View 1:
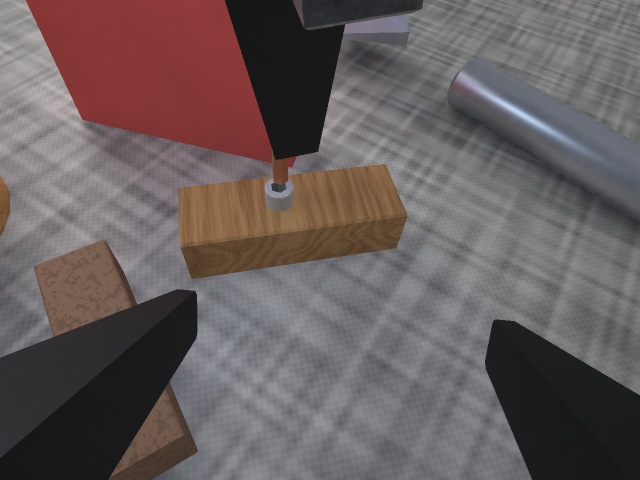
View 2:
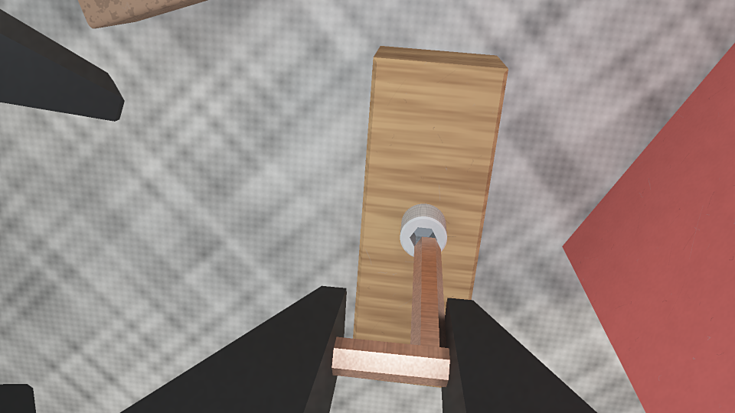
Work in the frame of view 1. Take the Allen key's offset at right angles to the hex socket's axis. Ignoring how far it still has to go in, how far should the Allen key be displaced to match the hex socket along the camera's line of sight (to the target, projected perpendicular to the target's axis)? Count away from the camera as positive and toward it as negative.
-1.0 mm
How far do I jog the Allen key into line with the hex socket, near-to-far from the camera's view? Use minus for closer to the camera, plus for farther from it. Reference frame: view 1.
-1.0 mm
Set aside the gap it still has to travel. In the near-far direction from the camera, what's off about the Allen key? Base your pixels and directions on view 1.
It's too far from the camera.
